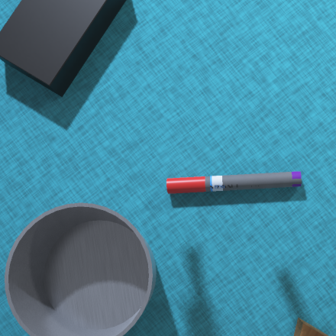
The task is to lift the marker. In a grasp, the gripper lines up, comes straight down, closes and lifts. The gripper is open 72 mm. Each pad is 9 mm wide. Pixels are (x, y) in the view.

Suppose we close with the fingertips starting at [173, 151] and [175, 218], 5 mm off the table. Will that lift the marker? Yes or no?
Yes
